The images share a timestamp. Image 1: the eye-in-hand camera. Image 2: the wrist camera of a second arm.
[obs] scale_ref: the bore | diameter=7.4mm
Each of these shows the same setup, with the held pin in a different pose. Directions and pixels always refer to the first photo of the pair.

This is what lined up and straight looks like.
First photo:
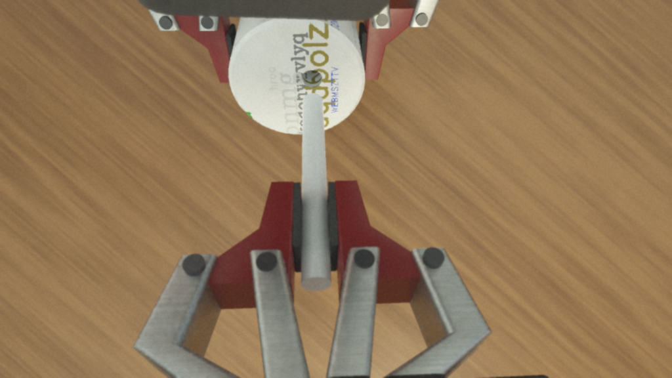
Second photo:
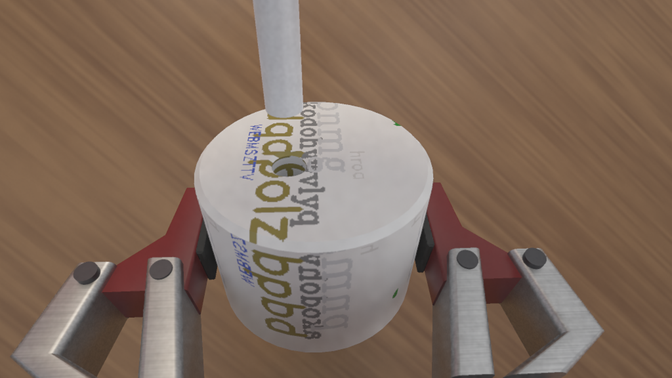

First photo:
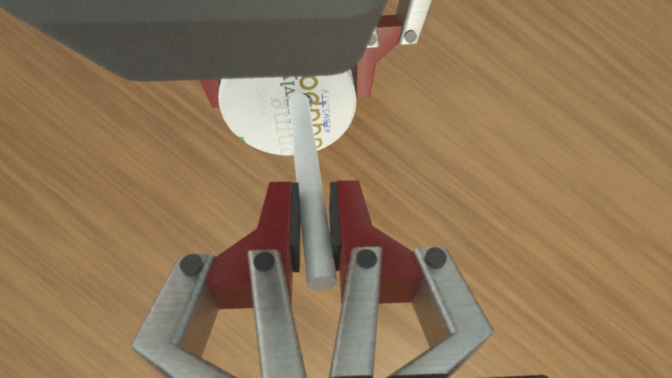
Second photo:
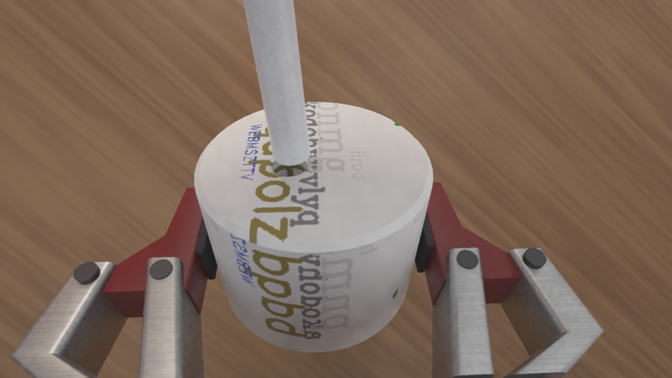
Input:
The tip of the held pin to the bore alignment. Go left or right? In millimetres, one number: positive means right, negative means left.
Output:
1.6
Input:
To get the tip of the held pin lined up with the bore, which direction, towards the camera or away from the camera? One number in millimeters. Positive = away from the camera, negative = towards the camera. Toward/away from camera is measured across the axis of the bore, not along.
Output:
5.2
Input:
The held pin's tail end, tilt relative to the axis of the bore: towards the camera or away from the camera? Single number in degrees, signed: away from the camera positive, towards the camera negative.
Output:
0
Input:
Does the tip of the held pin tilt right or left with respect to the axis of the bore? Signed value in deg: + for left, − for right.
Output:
4
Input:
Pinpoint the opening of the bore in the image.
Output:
(303, 103)
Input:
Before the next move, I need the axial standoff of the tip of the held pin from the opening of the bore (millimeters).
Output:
6.2 mm

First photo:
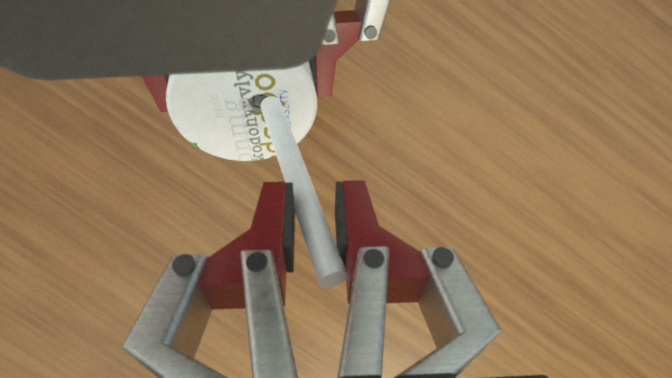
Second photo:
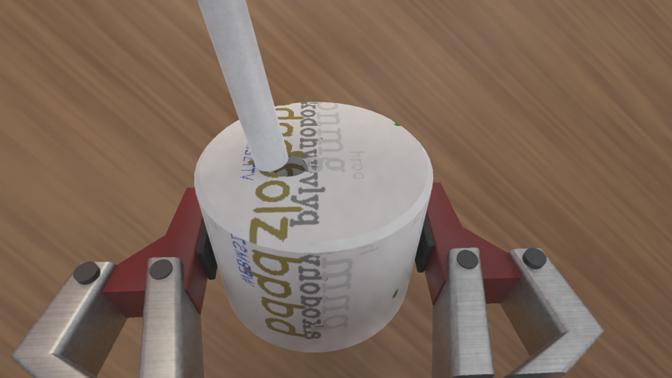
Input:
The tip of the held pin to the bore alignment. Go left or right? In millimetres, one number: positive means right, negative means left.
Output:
-3.5
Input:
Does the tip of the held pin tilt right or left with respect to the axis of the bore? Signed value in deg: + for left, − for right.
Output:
9
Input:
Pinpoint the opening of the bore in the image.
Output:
(260, 104)
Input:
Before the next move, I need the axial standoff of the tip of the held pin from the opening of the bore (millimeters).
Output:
0.7 mm

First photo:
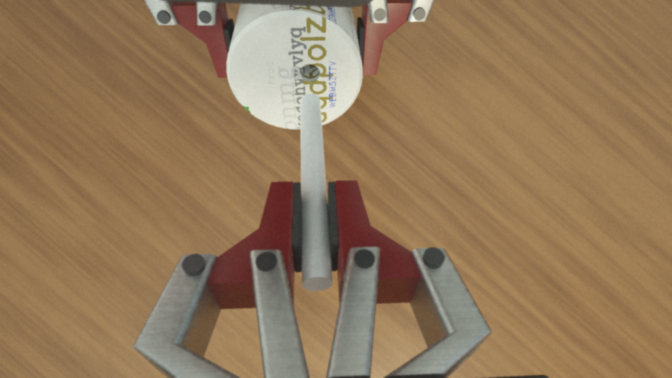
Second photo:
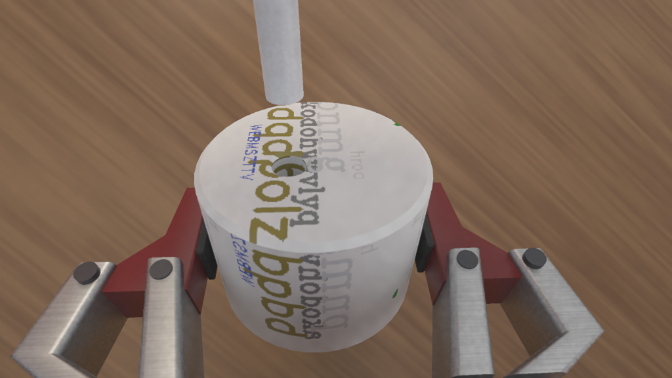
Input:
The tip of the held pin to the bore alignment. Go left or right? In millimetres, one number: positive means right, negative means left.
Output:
0.1
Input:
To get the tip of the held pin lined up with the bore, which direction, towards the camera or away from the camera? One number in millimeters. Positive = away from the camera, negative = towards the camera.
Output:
-1.4
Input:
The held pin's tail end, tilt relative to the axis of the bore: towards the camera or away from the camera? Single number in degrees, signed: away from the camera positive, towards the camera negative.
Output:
0
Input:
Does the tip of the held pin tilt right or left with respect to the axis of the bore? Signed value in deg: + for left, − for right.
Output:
1
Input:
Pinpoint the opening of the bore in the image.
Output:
(310, 74)
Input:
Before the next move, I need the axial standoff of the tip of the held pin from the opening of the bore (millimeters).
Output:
14.9 mm
